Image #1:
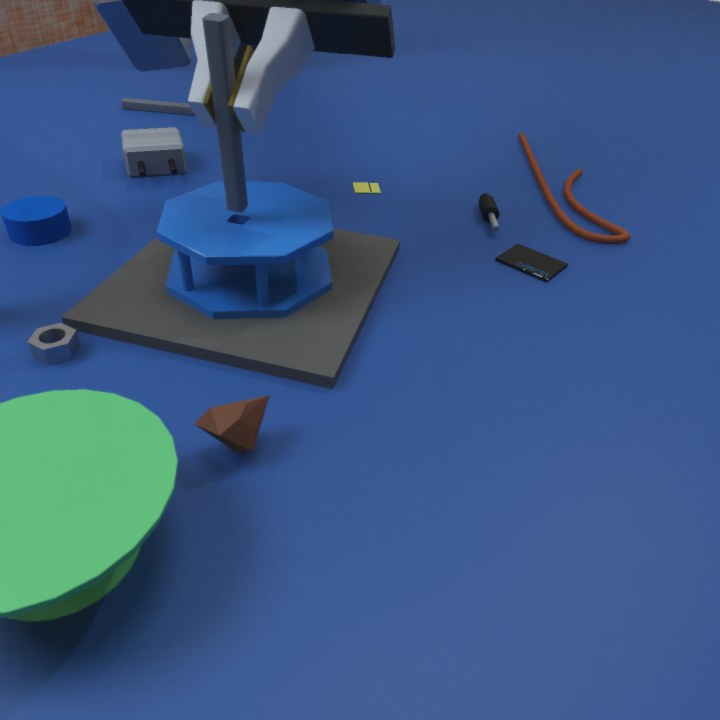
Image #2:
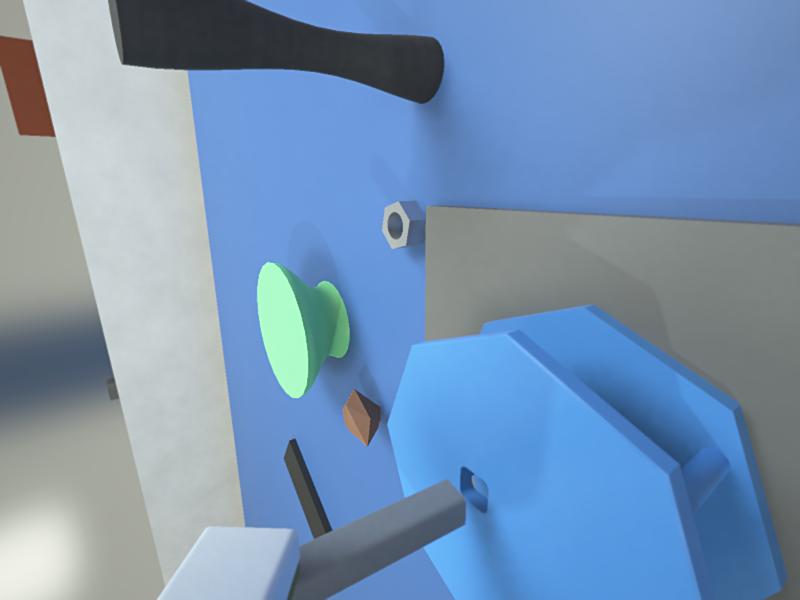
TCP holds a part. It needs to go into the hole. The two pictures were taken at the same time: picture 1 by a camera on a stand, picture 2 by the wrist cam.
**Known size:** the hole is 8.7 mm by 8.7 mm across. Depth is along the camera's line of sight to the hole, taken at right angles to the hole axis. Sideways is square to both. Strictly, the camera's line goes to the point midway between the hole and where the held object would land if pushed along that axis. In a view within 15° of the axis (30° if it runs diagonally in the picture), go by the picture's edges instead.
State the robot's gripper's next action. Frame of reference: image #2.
Swing the part's tail end 5° toward the bottom of the picture and 5° toward the viewer, pivoting on its tip. Then slide it straight in.
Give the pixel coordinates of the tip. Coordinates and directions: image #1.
[237, 206]
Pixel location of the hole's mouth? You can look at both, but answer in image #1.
[238, 219]
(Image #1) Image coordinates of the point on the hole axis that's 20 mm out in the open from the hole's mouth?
[235, 176]
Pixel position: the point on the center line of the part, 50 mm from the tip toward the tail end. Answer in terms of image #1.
[224, 93]
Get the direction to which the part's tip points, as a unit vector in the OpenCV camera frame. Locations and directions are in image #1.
[-0.05, 0.69, 0.72]
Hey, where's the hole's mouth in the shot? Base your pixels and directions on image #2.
[473, 489]
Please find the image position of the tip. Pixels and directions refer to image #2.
[454, 501]
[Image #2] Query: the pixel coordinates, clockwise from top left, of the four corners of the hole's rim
[460, 463], [489, 484], [487, 517], [459, 493]
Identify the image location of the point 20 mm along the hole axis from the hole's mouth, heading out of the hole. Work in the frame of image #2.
[402, 533]
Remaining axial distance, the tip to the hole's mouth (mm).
6 mm
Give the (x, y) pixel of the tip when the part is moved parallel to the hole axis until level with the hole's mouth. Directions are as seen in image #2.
[473, 489]
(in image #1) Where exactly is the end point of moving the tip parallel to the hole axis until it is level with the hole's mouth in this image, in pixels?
[238, 219]
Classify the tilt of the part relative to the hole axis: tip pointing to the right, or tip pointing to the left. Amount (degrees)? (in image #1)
right, 2°
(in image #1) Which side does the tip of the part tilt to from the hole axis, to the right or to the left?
right
